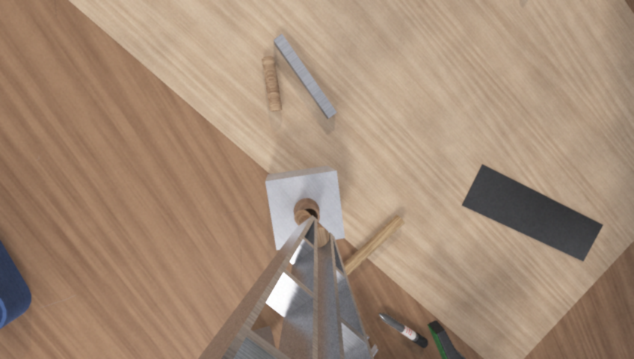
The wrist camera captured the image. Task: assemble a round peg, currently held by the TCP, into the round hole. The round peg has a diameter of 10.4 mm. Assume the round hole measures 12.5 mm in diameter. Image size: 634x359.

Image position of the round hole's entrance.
(308,217)

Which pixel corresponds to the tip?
(301,217)

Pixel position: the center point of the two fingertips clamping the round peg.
(315,232)

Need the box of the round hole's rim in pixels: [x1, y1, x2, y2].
[299, 208, 317, 226]

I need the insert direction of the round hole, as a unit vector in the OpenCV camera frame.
[-0.13, -0.14, 0.98]

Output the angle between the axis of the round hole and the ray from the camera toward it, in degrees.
17

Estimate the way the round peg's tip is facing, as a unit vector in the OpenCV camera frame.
[-0.29, -0.13, 0.95]

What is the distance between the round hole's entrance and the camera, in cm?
19.1 cm

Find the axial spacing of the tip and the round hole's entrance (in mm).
5.4

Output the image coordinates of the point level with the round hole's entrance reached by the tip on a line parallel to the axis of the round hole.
(301,215)

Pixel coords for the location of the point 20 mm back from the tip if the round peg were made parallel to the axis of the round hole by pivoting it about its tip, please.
(304,226)

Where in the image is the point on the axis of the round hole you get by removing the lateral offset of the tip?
(309,219)

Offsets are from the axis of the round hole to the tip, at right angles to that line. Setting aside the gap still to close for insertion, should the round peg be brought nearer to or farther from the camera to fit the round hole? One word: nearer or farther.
farther

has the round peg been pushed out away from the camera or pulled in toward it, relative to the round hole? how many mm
pulled in toward the camera, 3.3 mm

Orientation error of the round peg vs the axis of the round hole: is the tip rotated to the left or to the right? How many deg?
9° left
